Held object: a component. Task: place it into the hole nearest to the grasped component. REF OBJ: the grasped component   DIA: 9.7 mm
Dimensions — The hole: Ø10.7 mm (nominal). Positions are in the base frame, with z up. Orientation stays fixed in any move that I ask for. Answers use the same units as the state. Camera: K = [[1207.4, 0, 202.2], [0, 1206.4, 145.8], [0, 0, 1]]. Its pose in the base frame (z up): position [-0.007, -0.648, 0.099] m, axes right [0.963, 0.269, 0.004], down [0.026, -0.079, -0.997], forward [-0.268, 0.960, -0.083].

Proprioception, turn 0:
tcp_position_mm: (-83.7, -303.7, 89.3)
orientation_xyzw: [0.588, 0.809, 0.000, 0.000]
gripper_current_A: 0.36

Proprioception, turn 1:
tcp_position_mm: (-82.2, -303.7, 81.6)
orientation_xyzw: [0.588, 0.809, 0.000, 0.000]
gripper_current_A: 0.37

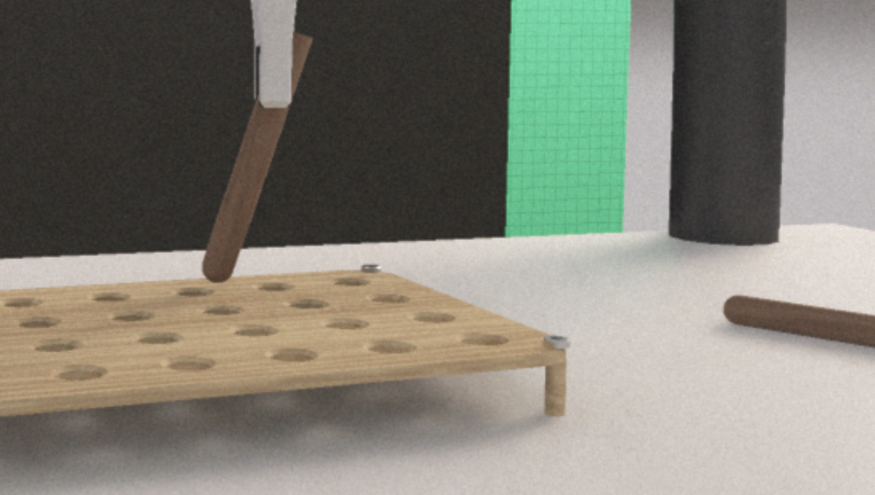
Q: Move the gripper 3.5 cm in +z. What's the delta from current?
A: (0.0, 0.0, 35.0)
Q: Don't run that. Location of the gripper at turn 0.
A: (-83.7, -303.7, 89.3)
